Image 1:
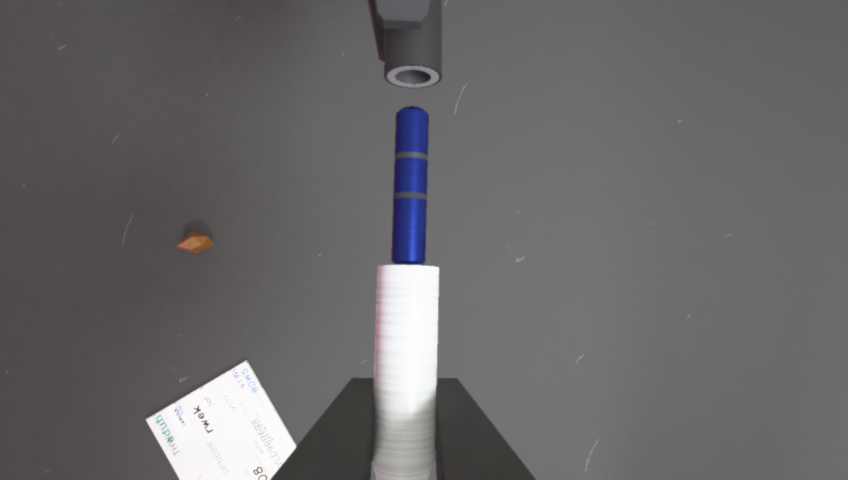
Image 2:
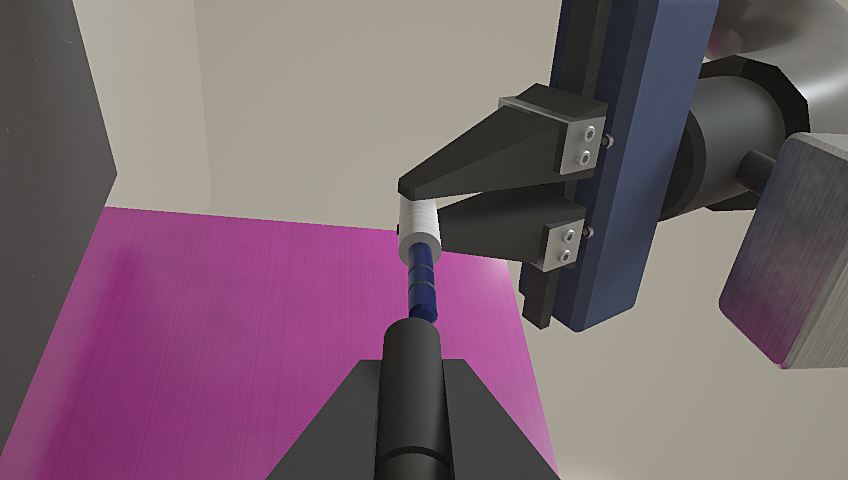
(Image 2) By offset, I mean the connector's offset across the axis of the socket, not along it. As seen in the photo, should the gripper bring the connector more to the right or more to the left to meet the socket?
It should bring it more to the left.
